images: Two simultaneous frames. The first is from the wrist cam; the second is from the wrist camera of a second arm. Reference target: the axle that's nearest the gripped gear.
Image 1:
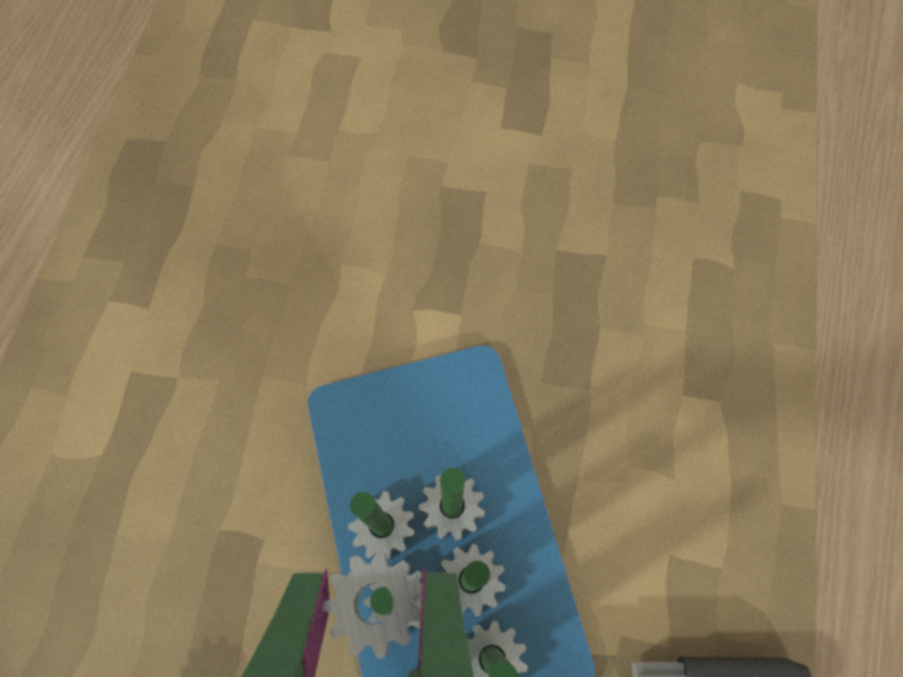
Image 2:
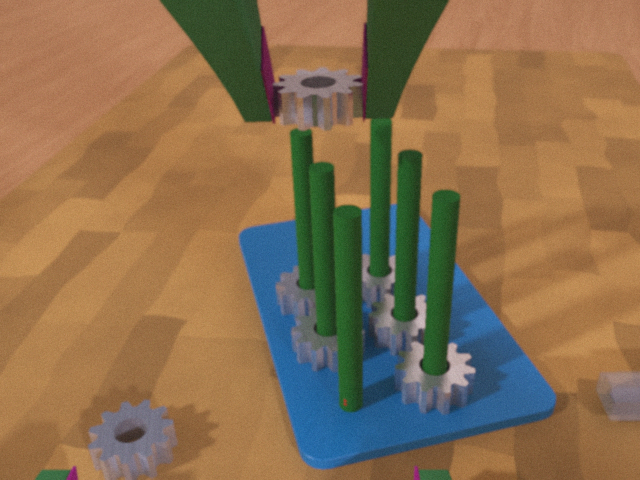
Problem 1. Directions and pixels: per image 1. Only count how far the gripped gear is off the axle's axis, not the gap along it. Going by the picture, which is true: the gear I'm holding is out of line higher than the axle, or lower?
lower
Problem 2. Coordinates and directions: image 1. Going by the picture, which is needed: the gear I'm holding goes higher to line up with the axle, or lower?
higher
